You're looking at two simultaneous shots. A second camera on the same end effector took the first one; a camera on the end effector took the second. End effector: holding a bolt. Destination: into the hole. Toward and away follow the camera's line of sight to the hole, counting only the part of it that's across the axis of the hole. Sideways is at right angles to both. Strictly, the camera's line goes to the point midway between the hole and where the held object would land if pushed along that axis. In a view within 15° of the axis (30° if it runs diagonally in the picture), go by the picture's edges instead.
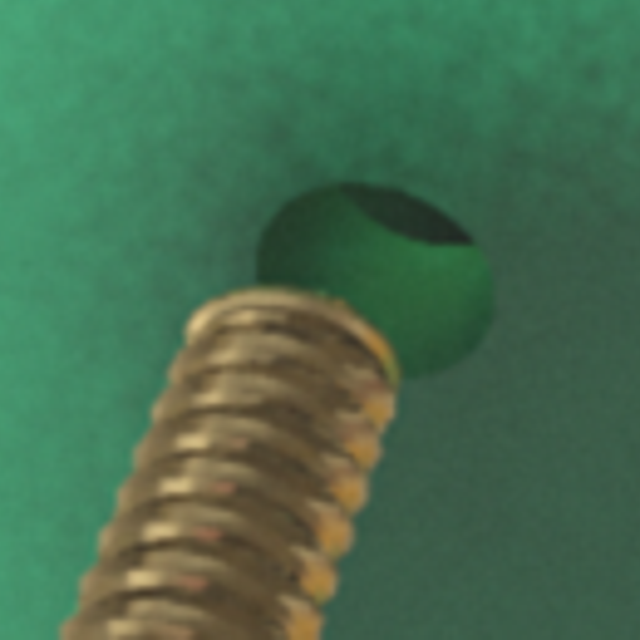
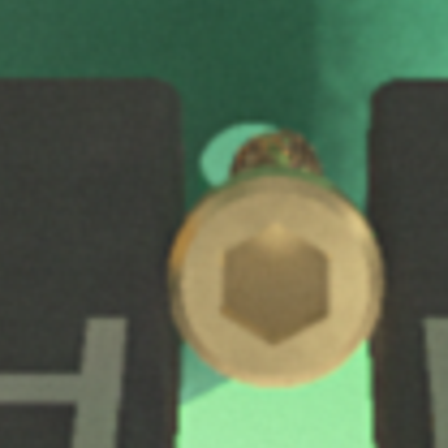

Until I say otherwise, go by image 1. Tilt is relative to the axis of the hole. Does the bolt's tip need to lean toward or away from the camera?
It needs to lean away from the camera.
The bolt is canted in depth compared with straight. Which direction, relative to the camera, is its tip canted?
Toward the camera
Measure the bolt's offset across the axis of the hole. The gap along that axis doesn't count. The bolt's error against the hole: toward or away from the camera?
Away
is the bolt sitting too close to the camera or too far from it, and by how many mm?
too far from the camera, 1.1 mm
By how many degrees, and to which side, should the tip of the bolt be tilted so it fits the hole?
5° to the right
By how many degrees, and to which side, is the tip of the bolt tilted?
5° to the left
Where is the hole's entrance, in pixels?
[375, 282]
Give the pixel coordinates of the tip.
[298, 349]
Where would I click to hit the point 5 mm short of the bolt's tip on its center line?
[236, 516]
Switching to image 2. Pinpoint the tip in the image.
[275, 175]
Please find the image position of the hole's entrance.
[252, 176]
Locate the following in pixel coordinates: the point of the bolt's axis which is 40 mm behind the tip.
[275, 276]
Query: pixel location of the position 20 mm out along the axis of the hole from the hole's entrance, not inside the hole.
[258, 283]
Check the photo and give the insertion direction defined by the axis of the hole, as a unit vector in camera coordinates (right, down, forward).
[-0.03, -0.28, 0.96]
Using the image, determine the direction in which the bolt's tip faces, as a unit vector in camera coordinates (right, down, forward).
[0.00, -0.09, 1.00]
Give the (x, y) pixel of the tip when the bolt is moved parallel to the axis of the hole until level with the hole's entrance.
[274, 165]
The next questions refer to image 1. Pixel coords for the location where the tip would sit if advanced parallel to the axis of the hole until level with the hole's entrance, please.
[325, 293]
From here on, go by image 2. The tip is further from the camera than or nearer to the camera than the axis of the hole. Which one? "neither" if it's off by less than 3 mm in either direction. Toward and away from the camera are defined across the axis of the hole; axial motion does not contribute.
neither
